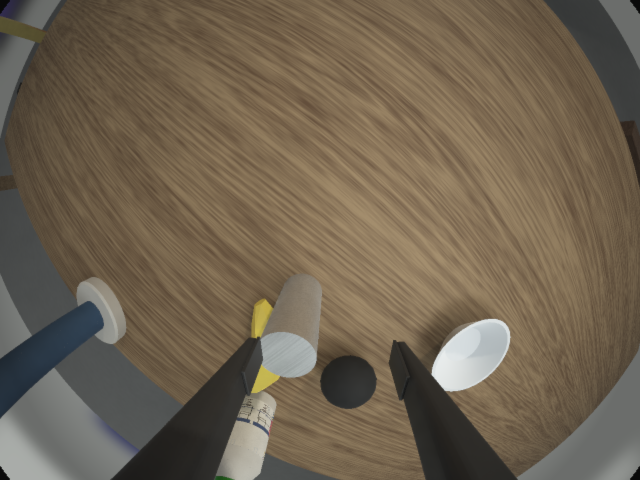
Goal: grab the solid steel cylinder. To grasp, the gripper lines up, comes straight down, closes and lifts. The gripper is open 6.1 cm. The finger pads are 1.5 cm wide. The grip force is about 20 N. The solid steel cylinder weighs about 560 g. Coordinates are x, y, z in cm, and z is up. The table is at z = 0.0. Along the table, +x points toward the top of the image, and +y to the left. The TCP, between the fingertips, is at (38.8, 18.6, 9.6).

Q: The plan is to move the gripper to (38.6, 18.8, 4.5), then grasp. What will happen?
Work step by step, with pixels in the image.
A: Open fingertips: (279, 304) and (371, 306)
Their height above the table: 4.5 cm
Way in: a finger hits the solid steel cylinder at (264, 348).
Answer: A finger hits the solid steel cylinder on the way in.

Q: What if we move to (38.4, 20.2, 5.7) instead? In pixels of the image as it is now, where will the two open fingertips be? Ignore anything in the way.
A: (253, 312) and (351, 317)

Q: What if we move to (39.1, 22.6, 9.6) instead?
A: (189, 333) and (306, 347)
